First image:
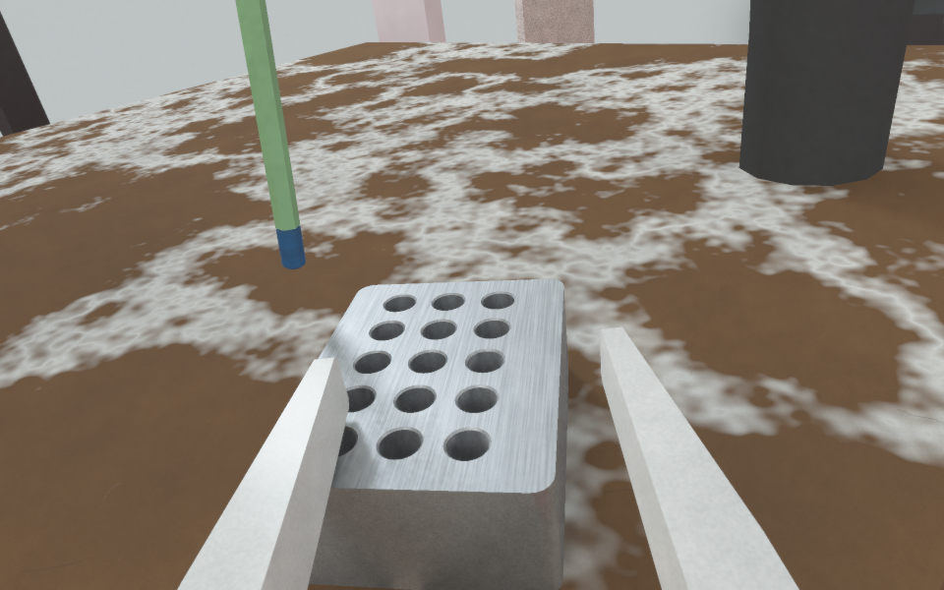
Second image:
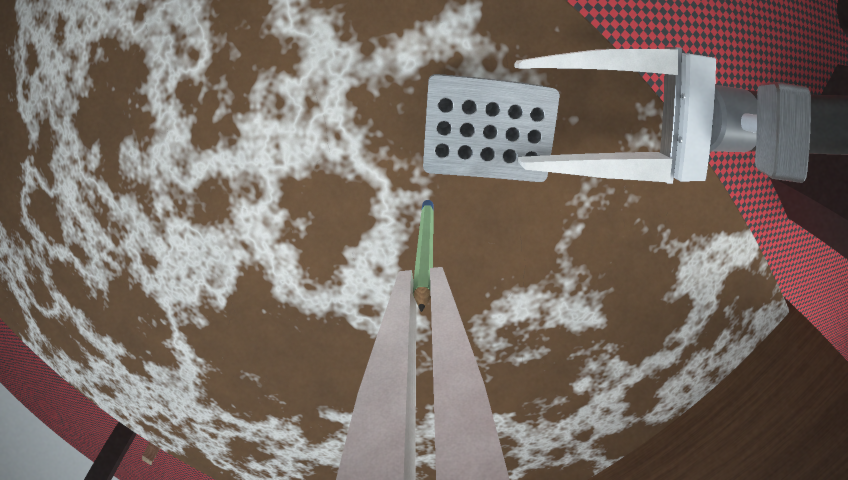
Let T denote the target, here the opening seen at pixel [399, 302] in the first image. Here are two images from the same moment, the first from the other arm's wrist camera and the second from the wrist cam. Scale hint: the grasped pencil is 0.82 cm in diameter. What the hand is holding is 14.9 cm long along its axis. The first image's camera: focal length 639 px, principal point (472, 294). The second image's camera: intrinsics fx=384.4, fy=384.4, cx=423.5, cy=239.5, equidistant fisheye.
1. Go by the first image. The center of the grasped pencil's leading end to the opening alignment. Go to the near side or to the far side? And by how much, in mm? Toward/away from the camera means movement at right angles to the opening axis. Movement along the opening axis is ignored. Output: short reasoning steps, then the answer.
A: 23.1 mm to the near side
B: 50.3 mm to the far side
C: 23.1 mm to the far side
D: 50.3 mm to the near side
The first image: leading end at (294, 265), opening at (399, 302)
The second image: leading end at (427, 204), opening at (442, 150)
Let g be the gap along the axis, d the offset away from the first image's camera, and s the offset to the right in the first image
s ≈ -31.5 mm
In the first image it looks 20.2 mm out along the axis: 0.87 g + 0.48 d + 0.04 s = 20.2
In the second image it looks -16.0 mm across the axis (right is positive): -0.98 d - 0.21 s = -16.0
Solving: g = 11.9 mm, d = 23.1 mm
=> A

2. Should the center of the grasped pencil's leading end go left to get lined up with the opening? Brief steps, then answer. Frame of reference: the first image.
Leading end at (294, 265), opening at (399, 302)
Gap along the axis ≈ 11.7 mm
Pushed straight in, it lands at (302, 294)
Its miss has a component of 92.1 px left
Scale that way ≈ 2.93 px/mm
Offset = 92.1 / 2.93 = 31.4 mm
=> No
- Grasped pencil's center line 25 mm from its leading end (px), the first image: (283, 197)
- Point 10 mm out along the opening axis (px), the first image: (394, 276)
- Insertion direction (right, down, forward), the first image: [0.12, 0.86, 0.49]
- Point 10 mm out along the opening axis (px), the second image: (442, 154)
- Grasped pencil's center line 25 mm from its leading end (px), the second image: (427, 214)
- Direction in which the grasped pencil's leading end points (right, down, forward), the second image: [0.02, -0.35, 0.94]
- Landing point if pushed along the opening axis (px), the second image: (427, 199)

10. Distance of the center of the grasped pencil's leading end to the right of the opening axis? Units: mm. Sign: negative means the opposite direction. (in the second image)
-12.5

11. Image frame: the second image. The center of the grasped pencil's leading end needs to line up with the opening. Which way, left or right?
Right
